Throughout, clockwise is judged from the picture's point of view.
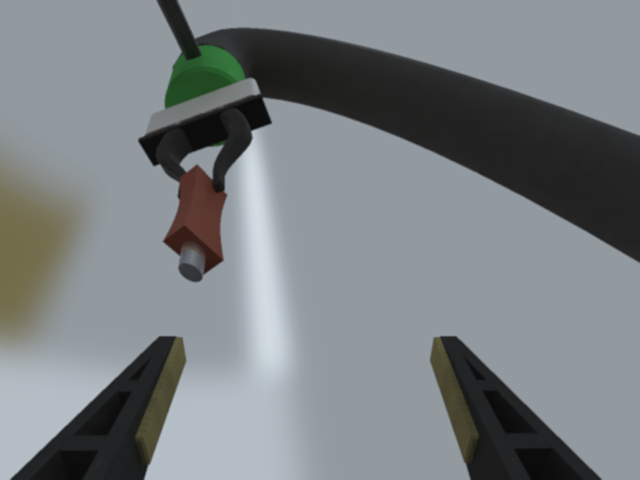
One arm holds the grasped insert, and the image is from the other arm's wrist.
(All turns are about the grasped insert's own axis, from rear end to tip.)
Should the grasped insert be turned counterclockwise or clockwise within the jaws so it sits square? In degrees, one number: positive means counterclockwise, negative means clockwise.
-18
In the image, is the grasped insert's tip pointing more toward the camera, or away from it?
Toward
